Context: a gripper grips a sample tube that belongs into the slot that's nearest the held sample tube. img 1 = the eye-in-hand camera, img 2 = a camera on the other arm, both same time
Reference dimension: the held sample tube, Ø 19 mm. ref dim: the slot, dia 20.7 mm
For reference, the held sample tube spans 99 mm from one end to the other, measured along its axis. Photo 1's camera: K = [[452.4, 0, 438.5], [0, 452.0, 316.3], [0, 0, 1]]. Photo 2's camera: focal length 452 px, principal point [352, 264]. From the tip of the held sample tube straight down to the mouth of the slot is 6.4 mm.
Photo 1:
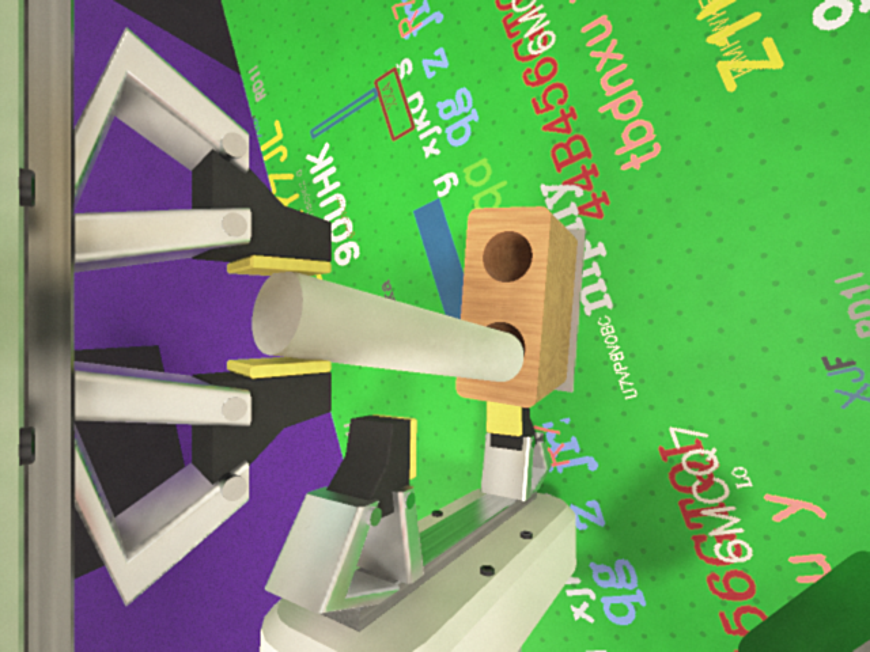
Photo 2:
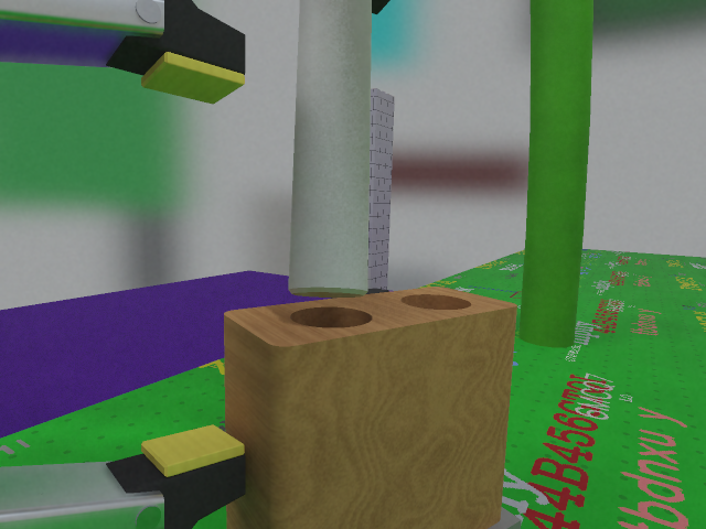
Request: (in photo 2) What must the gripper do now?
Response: Swing the sample tube's tail end 16° nearer to the camera, pivoting on its leading end. Move the sample tube 0.9 mm to the right and 4.5 mm further from the camera. Then guide it straight in.
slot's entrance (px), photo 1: [500, 347]
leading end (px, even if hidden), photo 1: [502, 357]
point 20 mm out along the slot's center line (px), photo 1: [483, 350]
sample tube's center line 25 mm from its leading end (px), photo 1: [466, 349]
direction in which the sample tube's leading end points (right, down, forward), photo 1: [0.61, 0.17, 0.77]
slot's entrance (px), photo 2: [331, 316]
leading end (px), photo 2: [328, 295]
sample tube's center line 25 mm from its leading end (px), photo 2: [330, 194]
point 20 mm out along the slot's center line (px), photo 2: [333, 237]
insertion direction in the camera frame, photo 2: [-0.03, 0.99, 0.14]
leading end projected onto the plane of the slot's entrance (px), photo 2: [327, 321]
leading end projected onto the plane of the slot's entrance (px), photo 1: [507, 355]
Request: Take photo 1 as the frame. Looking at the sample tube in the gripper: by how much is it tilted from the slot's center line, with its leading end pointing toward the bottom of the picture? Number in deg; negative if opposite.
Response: 13
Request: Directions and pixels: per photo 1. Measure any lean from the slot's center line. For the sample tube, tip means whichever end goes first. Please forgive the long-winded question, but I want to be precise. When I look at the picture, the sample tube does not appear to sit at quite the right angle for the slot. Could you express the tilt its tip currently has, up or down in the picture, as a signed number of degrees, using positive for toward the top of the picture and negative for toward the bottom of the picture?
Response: -13°
